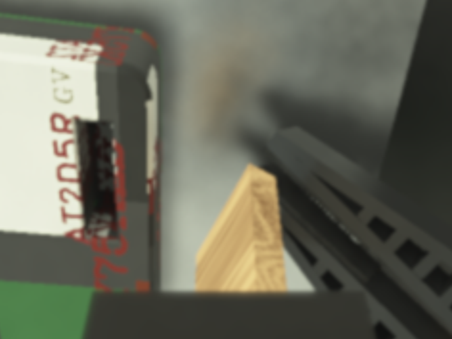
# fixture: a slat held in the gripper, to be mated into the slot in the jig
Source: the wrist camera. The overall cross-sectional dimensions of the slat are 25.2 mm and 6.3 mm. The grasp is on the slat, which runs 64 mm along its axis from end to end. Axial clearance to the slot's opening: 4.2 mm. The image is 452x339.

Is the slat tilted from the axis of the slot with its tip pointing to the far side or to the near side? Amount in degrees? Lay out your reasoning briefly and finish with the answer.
If it were straight, the slat would be seen about 27° from end-on
It's seen about 31° from end-on
Its tail end leans 31 - 27 = 4° to the far side, so its tip points to the near side
Answer: near side, 4 degrees

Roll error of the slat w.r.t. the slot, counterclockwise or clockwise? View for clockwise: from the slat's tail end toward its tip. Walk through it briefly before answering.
Across its tip, its midline runs from (221, 211) to (245, 223)
Matched to the slot, that would run from (219, 216) to (247, 218)
So it's rolled about 23° clockwise
Answer: clockwise

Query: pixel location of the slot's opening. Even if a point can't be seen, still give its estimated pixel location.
(97, 185)

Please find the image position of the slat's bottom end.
(233, 217)

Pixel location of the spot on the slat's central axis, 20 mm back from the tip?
(234, 271)

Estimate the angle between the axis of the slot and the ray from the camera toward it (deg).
26 degrees

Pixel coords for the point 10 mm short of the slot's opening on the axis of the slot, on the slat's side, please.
(90, 205)

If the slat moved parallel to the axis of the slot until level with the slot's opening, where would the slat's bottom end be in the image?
(233, 208)
